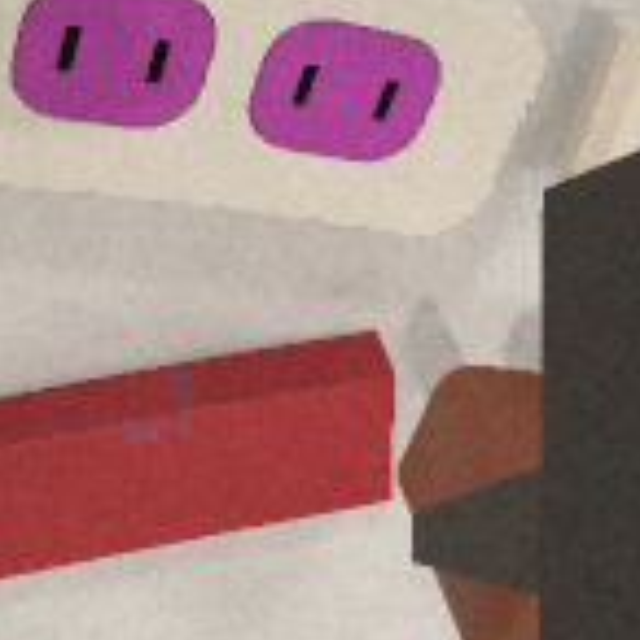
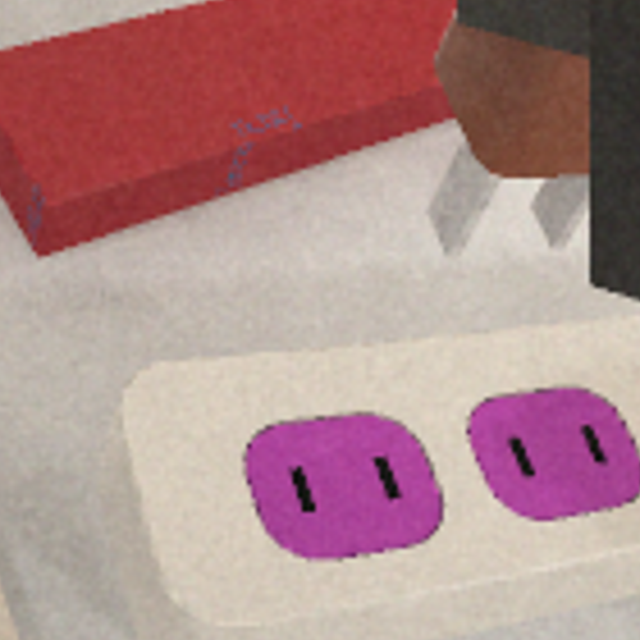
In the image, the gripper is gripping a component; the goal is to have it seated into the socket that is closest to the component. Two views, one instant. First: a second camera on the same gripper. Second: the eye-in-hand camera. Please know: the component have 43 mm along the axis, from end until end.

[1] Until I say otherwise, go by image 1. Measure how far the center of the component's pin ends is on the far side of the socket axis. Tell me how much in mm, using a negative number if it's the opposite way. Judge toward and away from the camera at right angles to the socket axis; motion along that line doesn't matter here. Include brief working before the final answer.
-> Image 1: tip at (466, 322), socket at (345, 93)
Image 2: tip at (494, 232), socket at (345, 483)
Let g be the gap along the axis, d the offset away from image 1's camera, and s the offset to the right in image 1
s ≈ 0.7 mm
In image 1 it looks 29.1 mm out along the axis: 0.52 g + 0.85 d = 29.1
In image 2 it looks 0.9 mm across the axis (right is positive): -1.0 d - 0.09 s = 0.9
Solving: g = 57.5 mm, d = -1.0 mm
=> -1.0
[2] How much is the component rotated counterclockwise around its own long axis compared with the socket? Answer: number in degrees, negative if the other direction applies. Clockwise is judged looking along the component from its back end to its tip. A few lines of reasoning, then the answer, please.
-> Across its tip, its midline runs from (409, 315) to (521, 329)
Matched to the socket, that would run from (409, 315) to (521, 329)
So it's rolled about 0°
=> 0
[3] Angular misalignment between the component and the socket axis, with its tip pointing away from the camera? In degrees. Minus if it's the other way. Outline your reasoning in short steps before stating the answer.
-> Tip at (466, 322)
20 mm back along its center line: (526, 442)
If it were straight, that would be at (526, 442)
The difference has a component of 0.1 px farther from the camera
At about 6.43 px/mm, that's 0.1 / 6.43 = 0.0 mm
Its back end leans asin(0.0 / 20) = 0° that way
=> 0
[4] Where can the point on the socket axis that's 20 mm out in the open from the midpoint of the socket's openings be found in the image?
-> (380, 162)
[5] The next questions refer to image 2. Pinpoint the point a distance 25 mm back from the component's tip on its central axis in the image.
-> (588, 67)
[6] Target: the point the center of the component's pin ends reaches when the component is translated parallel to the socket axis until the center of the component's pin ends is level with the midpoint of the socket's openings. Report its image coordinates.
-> (348, 490)
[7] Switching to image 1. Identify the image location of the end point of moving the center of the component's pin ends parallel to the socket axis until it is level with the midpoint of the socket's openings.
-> (347, 86)
